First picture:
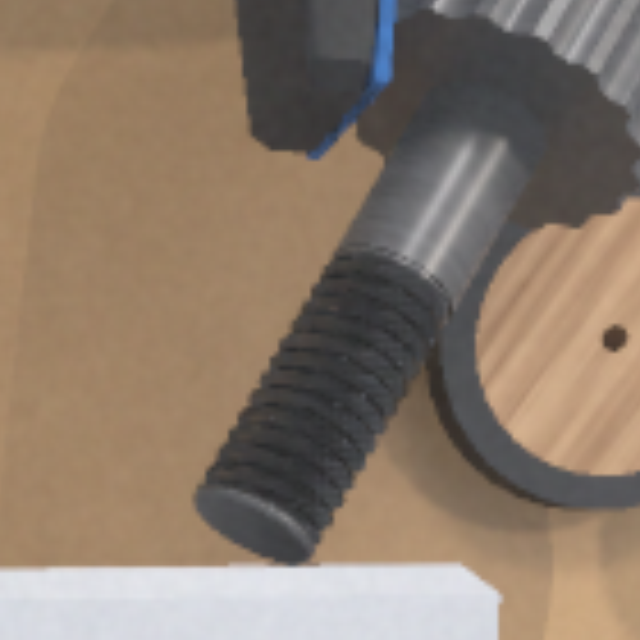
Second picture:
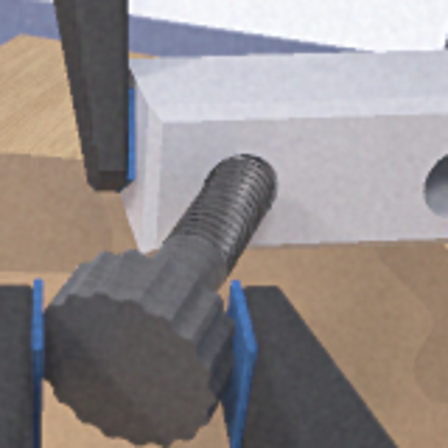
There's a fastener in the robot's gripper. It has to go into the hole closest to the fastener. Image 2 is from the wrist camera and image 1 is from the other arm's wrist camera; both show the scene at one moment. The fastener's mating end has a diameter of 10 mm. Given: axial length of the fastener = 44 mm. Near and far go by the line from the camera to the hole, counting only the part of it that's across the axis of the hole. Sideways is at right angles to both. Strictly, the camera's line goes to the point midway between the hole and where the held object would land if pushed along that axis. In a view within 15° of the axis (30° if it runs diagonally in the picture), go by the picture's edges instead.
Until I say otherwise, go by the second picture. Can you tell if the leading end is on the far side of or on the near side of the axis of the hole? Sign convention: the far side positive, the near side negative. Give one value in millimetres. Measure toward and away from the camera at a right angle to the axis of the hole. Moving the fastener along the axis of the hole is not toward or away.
-1.8

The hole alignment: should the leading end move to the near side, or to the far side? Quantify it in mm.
1.8 mm to the far side

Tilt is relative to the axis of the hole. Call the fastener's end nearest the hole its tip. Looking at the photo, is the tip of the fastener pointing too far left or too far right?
It's pointing too far right.

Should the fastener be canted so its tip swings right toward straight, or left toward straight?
Left
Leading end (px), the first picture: (250, 529)
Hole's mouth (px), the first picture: (241, 566)
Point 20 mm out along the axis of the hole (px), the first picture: (246, 287)
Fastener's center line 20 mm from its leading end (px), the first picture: (383, 299)
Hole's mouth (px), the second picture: (239, 191)
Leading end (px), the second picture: (244, 185)
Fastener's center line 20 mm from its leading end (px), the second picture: (194, 261)
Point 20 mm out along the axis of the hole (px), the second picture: (274, 248)
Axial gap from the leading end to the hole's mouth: 2.7 mm
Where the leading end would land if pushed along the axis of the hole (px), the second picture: (240, 178)
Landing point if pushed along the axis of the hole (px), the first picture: (249, 566)

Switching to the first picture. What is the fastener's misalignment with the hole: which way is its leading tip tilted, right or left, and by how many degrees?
Left, 27 degrees

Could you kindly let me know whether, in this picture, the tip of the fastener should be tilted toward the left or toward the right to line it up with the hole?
The tip should be tilted toward the right.

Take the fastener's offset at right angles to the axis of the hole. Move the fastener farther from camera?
Yes

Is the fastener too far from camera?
No
